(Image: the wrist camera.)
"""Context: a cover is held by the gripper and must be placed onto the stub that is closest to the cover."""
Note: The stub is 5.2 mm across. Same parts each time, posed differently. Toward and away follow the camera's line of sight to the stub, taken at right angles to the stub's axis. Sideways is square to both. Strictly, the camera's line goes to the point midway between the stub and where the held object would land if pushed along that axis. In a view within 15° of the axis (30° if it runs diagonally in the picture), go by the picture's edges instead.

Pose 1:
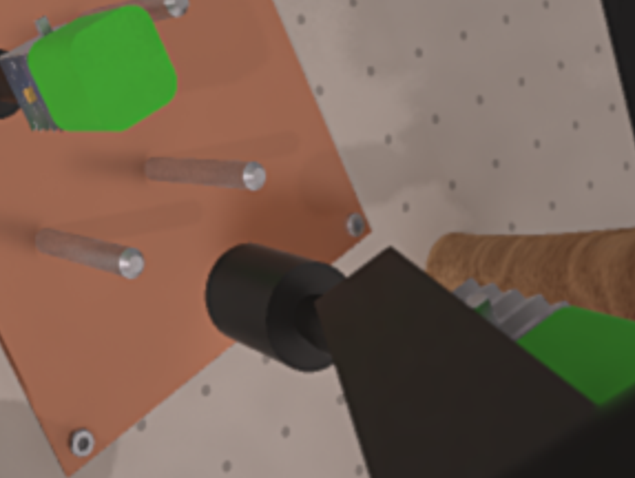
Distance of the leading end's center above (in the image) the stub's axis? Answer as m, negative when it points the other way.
0.0002

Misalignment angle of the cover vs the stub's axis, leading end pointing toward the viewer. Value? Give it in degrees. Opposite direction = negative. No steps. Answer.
-5

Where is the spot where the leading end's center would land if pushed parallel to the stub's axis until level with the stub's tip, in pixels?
(128, 260)

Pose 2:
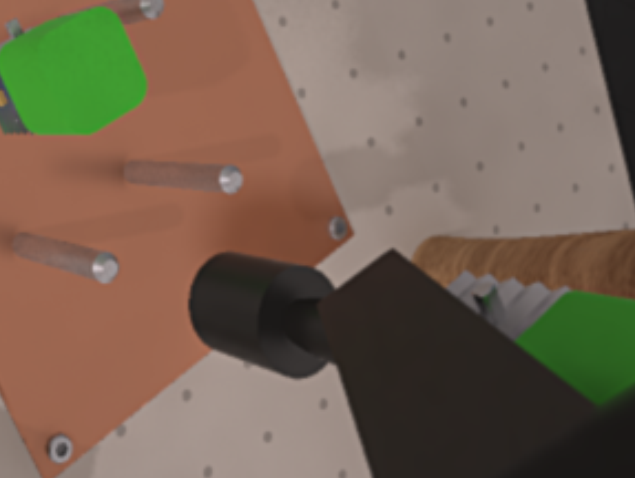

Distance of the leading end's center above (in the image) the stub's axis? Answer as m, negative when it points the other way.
0.0000

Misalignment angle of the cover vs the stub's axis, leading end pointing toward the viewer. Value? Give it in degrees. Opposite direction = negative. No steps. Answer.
0

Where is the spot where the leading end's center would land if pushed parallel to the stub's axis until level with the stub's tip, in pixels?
(110, 268)

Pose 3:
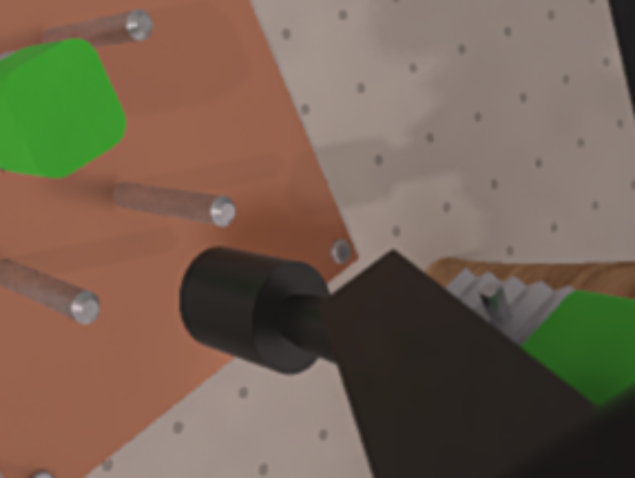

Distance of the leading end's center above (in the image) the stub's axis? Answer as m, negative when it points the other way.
0.0079

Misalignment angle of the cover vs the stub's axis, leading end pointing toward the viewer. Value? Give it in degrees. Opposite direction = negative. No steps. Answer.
4

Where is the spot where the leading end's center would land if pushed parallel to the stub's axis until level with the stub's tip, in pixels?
(122, 266)

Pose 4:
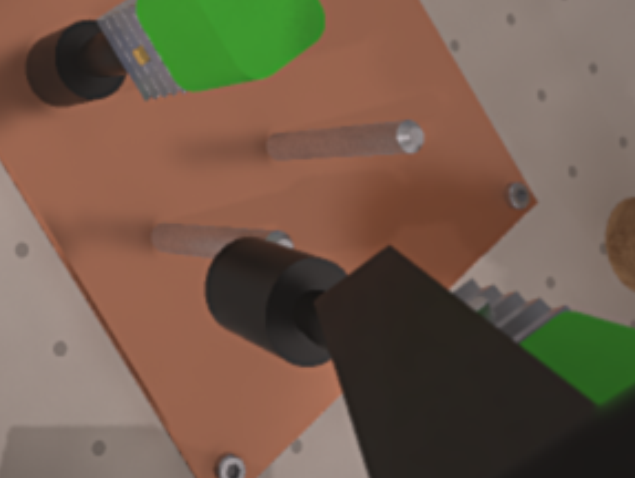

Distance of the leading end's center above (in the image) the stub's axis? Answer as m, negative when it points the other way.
-0.0055

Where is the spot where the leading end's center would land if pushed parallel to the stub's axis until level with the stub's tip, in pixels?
(238, 283)

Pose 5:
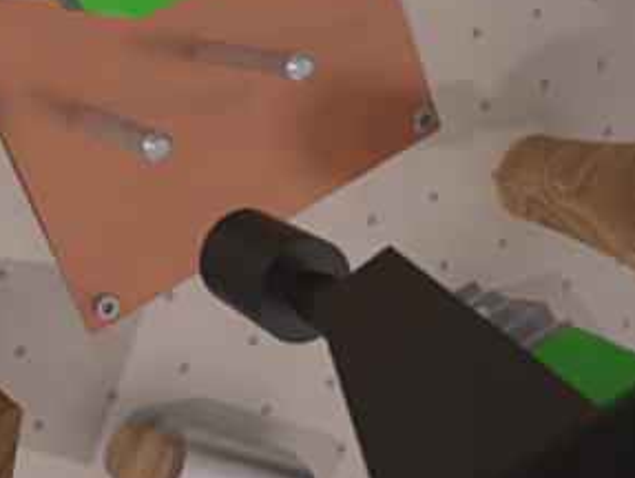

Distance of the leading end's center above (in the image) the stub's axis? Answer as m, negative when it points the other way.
-0.0096

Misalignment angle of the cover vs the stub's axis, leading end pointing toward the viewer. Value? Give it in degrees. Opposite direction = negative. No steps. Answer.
2

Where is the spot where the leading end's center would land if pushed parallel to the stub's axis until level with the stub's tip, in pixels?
(139, 199)

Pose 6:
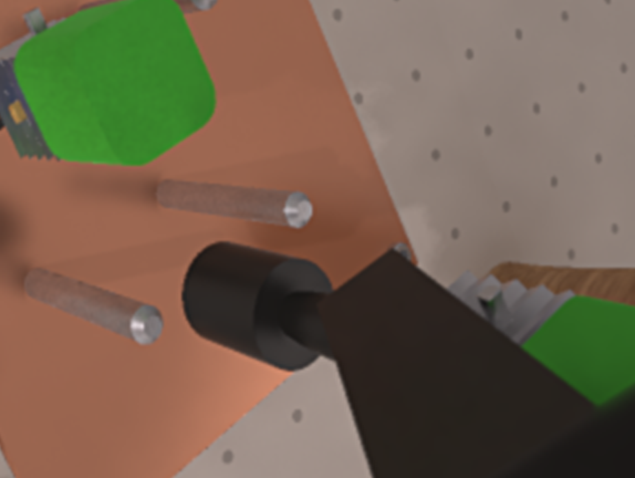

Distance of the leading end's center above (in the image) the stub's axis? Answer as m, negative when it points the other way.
0.0072

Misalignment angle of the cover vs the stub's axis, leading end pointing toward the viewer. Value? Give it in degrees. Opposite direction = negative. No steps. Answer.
2

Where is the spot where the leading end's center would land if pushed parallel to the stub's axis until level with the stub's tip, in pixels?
(209, 287)

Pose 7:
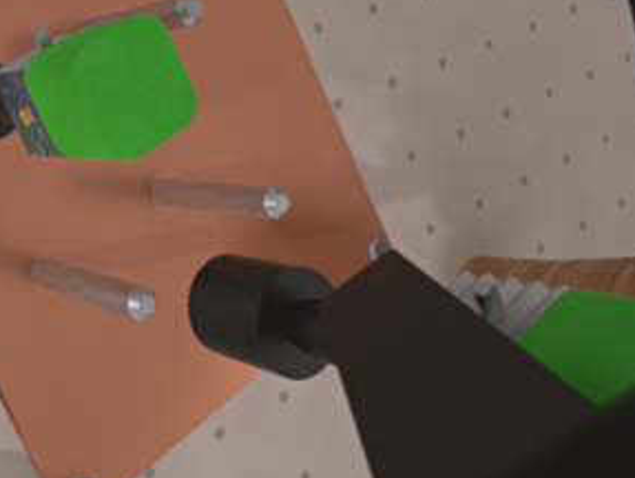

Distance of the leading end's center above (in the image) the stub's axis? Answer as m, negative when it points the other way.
0.0034

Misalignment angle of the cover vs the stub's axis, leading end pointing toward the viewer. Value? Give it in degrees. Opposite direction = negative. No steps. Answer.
0

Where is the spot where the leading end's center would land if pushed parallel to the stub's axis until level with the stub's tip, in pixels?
(159, 285)

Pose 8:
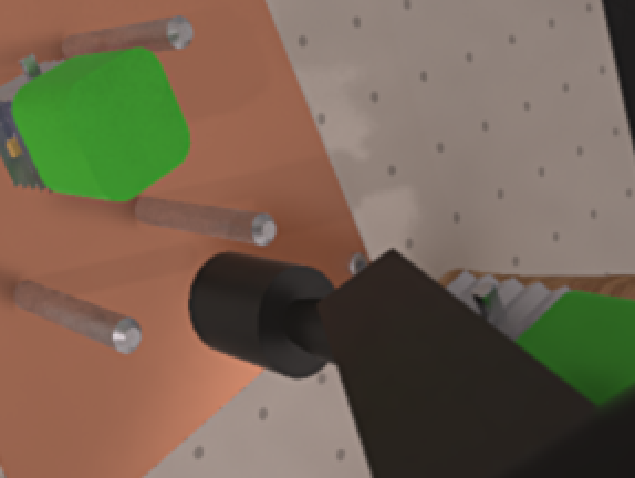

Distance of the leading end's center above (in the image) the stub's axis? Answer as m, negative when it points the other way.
0.0089

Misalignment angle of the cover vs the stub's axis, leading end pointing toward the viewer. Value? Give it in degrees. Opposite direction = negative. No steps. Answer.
-2

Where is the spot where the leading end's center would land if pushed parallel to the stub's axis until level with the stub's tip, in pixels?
(164, 283)
